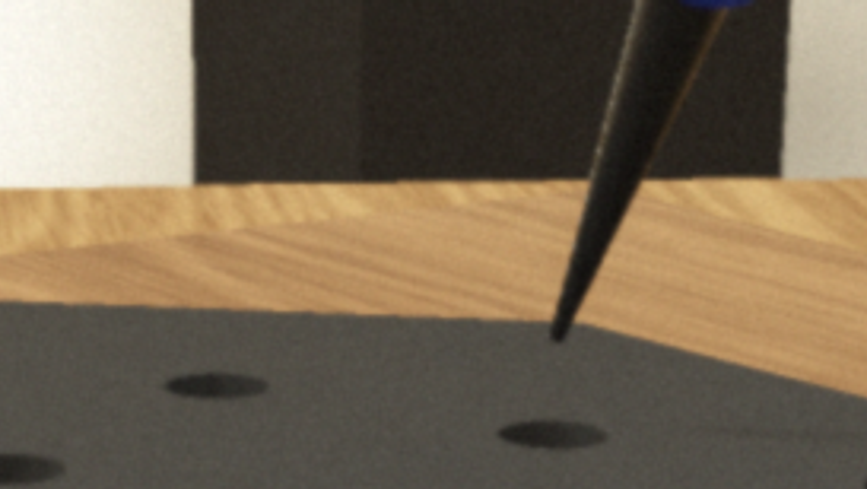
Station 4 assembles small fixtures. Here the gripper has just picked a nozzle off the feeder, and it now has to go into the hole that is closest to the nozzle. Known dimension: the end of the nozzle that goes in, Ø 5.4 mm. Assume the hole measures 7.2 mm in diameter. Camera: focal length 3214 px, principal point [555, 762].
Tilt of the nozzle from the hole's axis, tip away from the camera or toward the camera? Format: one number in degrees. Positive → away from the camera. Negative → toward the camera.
+27
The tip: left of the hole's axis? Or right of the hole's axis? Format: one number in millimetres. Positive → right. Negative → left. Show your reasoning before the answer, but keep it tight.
Tip at [556, 337], hole at [553, 434]
Gap along the axis ≈ 6.4 mm
Pushed straight in, it lands at [553, 434]
Its miss has a component of 0.6 px right
Scale that way ≈ 15.53 px/mm
Offset = 0.6 / 15.53 = 0.0 mm
Answer: 0.0
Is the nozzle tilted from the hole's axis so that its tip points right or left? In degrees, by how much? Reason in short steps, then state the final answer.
Tip at [556, 337]
20 mm back along its center line: [650, 88]
If it were straight, that would be at [566, 17]
The difference has a component of 84.3 px right
At about 16.55 px/mm, that's 84.3 / 16.55 = 5.1 mm
Its top leans asin(5.1 / 20) = 15° that way, so its tip points left
Answer: left, 15°
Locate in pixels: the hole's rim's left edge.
[497, 433]
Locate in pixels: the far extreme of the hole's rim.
[553, 421]
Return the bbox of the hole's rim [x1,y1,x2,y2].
[497, 421, 608, 448]
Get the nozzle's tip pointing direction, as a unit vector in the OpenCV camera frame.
[-0.28, 0.65, 0.71]
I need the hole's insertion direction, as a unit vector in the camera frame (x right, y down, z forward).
[-0.03, 0.94, 0.35]
